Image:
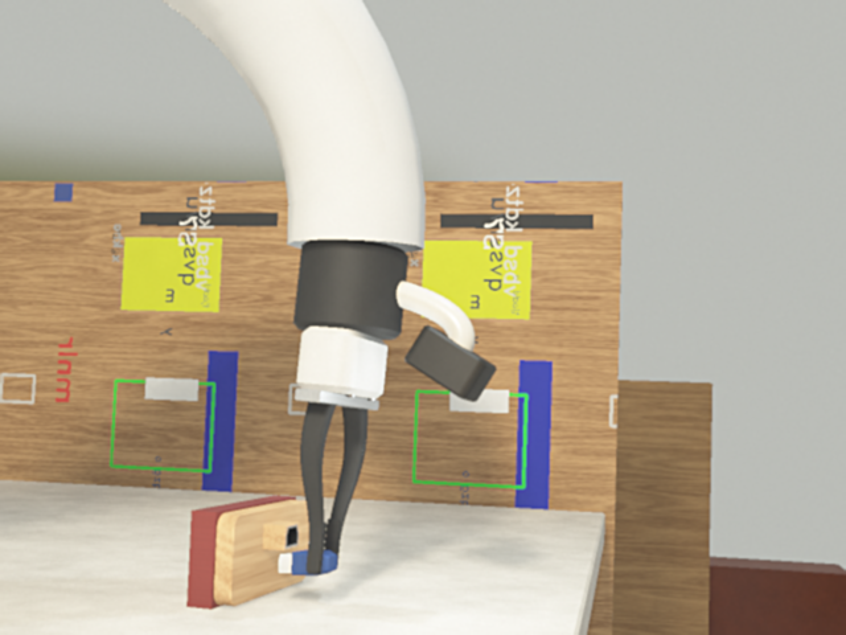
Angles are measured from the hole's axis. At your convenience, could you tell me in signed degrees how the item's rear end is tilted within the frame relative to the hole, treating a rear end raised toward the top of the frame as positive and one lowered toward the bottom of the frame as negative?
+4°
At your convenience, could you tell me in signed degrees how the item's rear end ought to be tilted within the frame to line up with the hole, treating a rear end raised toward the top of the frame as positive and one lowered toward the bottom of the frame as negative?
-4°
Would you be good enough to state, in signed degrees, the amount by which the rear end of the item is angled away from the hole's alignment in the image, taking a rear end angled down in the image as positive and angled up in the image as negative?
-4°
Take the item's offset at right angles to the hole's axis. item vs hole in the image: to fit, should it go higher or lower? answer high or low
high
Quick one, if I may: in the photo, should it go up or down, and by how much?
Up, 14.4 mm
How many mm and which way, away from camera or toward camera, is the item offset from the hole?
14.8 mm toward the camera.
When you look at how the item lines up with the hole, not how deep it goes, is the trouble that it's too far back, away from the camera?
No
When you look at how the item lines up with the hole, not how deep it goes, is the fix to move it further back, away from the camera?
Yes
